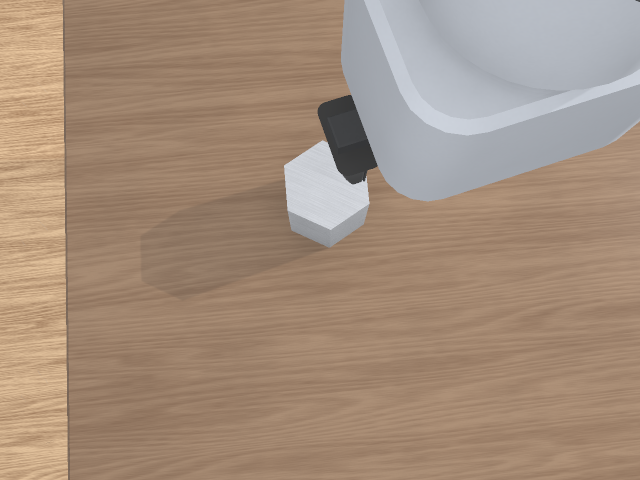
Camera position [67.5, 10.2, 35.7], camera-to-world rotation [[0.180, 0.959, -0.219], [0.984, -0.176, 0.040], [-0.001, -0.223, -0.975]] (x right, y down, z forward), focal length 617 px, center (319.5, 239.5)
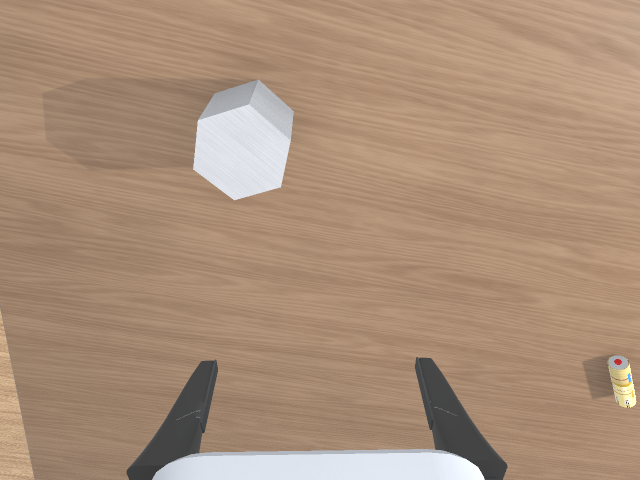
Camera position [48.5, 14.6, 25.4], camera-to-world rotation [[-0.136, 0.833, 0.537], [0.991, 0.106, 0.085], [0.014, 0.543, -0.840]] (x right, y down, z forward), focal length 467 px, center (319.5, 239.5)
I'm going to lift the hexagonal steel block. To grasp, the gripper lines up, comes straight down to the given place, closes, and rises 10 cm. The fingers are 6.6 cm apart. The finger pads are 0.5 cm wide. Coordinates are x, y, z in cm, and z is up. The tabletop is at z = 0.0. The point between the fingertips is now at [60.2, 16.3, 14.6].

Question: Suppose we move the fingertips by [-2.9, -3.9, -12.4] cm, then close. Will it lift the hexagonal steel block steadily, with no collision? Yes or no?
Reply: Yes
